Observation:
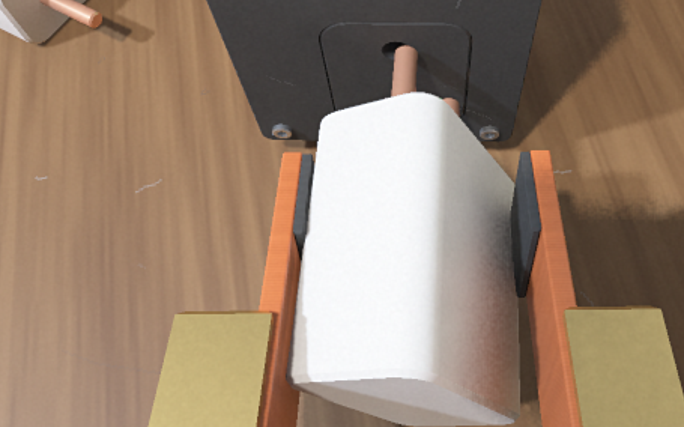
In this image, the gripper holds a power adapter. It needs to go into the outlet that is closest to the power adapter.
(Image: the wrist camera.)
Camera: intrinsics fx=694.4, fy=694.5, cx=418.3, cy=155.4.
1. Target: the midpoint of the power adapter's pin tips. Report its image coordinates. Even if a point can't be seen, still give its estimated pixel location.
[428, 78]
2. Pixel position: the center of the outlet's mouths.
[397, 78]
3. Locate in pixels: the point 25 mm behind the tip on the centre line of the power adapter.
[423, 189]
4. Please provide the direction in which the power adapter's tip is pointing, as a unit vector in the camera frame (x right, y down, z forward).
[0.05, -0.87, 0.49]
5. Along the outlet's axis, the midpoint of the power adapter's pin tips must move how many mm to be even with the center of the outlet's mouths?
1.3 mm
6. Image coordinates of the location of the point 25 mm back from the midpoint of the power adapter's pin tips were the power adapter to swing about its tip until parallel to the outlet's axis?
[427, 190]
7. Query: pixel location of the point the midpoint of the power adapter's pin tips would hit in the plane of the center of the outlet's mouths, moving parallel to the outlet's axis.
[428, 72]
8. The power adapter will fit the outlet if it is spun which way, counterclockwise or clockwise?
clockwise
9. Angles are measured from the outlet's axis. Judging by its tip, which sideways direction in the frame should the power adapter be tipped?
Left
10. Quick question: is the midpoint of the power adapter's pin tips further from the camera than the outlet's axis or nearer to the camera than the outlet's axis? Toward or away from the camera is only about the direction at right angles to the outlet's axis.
nearer
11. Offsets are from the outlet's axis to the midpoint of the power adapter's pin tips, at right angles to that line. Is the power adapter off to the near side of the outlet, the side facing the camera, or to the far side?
near
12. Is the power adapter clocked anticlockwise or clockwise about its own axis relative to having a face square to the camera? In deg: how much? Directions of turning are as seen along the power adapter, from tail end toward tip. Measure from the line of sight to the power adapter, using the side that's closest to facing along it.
28.4° anticlockwise
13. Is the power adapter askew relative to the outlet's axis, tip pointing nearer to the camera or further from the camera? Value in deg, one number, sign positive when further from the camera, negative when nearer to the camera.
1.1
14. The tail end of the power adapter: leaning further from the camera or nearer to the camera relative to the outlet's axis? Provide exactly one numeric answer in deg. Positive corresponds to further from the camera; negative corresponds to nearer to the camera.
-1.1
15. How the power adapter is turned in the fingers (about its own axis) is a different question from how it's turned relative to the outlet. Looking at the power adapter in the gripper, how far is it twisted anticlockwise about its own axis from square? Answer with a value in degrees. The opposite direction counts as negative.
27.2
